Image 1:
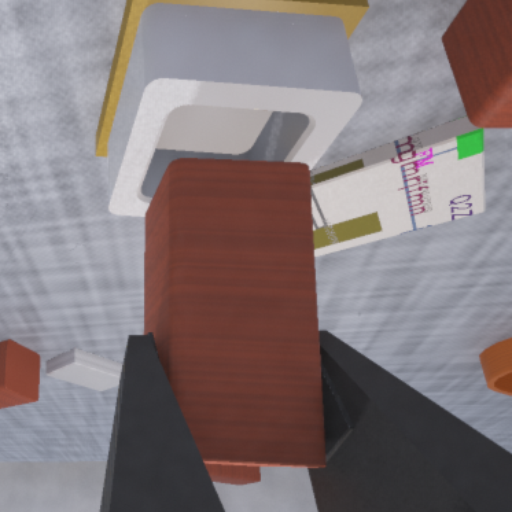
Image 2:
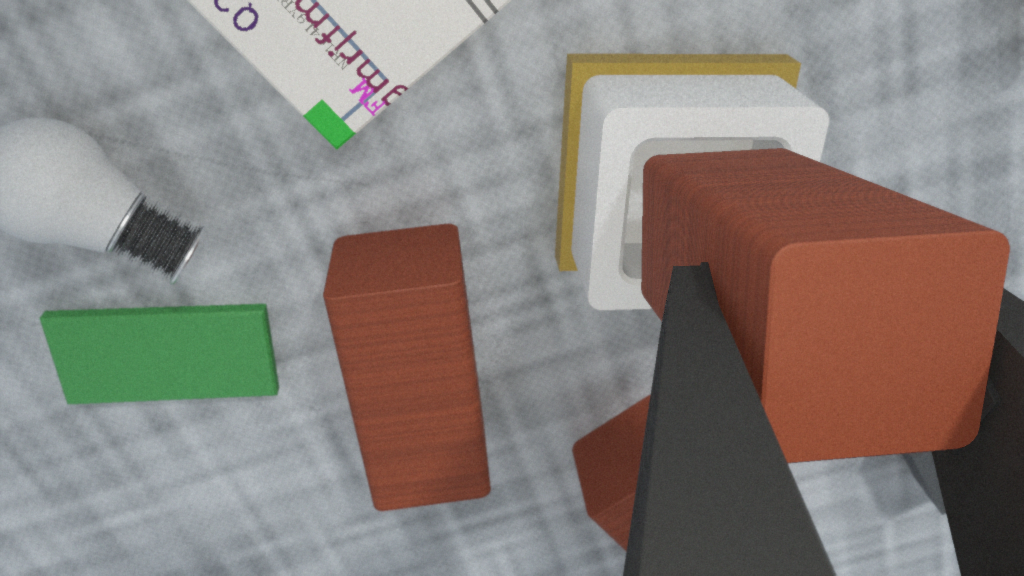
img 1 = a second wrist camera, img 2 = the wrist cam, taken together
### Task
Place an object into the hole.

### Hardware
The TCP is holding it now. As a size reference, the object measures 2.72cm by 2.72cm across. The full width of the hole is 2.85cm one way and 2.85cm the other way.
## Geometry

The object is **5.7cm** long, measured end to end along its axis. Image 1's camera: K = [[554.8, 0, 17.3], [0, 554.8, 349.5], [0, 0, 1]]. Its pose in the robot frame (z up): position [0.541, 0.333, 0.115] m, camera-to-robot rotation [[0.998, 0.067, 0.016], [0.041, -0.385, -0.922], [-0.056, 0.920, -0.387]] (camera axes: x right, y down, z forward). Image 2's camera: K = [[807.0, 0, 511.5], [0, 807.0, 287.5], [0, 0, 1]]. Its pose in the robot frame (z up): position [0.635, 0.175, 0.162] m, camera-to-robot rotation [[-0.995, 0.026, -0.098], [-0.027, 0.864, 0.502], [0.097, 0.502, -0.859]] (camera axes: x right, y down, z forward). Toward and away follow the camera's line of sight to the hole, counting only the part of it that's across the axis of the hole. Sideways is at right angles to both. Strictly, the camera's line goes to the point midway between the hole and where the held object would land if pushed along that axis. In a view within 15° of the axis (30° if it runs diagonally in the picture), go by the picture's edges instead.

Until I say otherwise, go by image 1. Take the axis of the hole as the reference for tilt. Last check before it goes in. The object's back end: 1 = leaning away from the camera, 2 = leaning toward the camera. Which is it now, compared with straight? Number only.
1
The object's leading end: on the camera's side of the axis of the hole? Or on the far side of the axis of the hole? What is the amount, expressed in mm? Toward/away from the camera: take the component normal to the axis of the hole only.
0.9 mm to the far side
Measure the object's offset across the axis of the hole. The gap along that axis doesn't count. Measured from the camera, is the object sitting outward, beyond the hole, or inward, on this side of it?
Outward
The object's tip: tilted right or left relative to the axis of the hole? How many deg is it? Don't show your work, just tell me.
4° right
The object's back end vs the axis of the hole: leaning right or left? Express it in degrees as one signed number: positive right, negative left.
-4
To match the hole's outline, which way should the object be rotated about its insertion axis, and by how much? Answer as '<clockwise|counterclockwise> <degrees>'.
clockwise 3
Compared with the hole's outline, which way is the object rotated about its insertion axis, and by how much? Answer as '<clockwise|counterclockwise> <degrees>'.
counterclockwise 3
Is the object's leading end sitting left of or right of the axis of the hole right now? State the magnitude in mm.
0.4 mm left
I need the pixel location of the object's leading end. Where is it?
(219, 192)
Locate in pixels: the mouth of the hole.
(217, 163)
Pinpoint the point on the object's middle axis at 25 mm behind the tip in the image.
(221, 304)
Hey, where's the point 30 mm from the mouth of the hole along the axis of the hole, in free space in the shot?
(230, 282)
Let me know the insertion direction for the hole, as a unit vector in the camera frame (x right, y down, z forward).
[0.06, -0.92, 0.39]
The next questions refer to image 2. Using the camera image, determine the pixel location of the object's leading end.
(715, 226)
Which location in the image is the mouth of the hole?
(703, 214)
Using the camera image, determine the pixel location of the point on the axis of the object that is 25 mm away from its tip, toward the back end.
(770, 268)
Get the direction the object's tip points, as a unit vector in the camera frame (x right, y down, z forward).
[-0.09, -0.32, 0.94]
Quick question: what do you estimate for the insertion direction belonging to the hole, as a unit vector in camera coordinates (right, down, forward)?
[-0.10, -0.50, 0.86]
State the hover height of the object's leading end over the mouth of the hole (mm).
7.3
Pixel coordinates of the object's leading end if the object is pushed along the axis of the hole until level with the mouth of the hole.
(703, 209)
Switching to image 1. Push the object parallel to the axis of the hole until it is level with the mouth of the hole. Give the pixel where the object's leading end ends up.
(216, 166)
